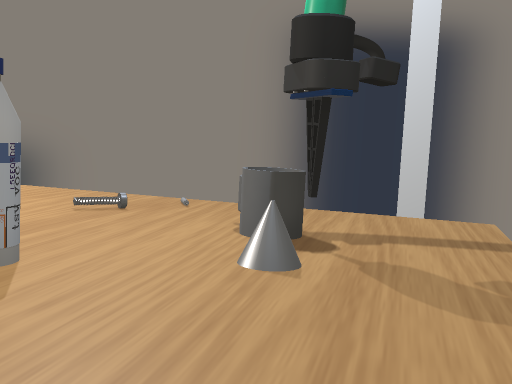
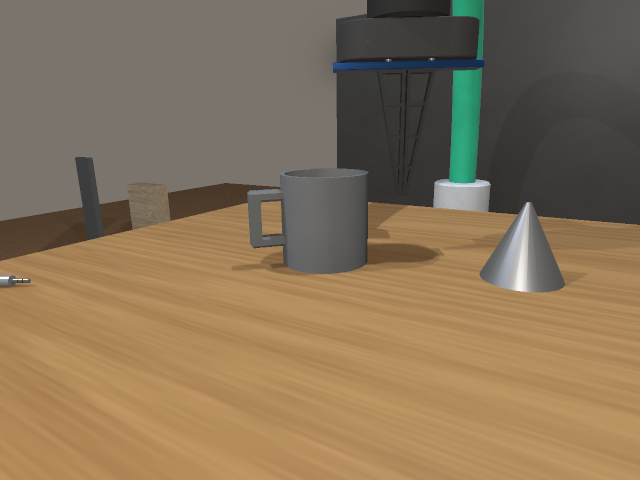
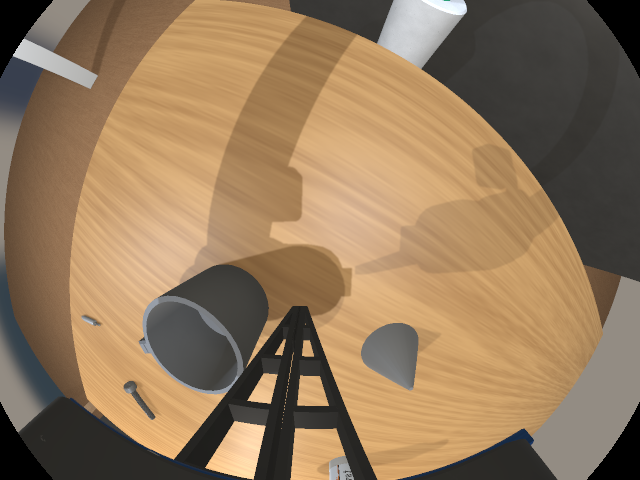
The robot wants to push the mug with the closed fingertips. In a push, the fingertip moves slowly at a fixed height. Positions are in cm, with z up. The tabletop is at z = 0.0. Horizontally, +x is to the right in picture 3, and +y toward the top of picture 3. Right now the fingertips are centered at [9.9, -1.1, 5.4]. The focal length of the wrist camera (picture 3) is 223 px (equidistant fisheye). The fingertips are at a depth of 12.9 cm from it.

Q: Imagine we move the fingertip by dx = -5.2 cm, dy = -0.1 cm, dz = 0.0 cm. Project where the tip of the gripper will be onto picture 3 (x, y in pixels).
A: [220, 308]

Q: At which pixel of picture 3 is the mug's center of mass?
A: [208, 321]

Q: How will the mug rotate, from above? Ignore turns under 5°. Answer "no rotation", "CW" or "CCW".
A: CCW

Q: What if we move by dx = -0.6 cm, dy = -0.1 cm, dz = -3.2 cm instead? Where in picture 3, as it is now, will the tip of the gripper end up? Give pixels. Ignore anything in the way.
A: [295, 293]

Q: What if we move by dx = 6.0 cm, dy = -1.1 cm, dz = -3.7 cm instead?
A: [380, 301]

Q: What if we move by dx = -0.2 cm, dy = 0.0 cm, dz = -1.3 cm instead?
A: [298, 302]
